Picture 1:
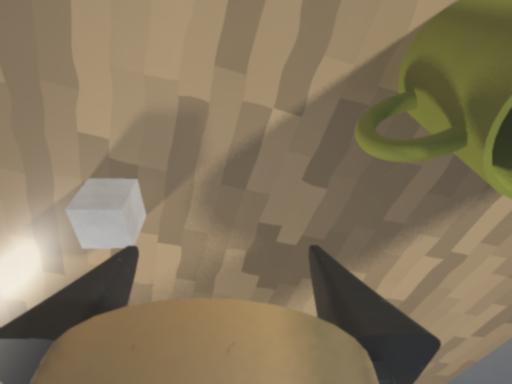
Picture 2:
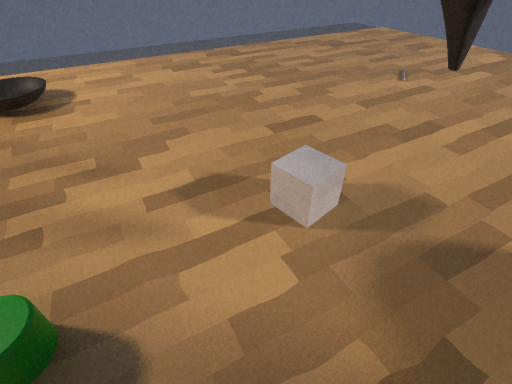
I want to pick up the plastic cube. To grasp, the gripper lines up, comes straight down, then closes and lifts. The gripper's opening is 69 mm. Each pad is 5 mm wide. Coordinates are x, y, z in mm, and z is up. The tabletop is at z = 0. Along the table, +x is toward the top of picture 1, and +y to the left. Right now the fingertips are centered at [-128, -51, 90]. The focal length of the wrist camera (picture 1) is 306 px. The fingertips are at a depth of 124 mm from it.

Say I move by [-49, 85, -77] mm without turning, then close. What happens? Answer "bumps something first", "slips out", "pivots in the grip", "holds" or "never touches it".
holds

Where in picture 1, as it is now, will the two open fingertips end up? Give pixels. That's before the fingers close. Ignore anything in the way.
[62, 219] and [162, 219]

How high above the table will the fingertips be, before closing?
13 mm
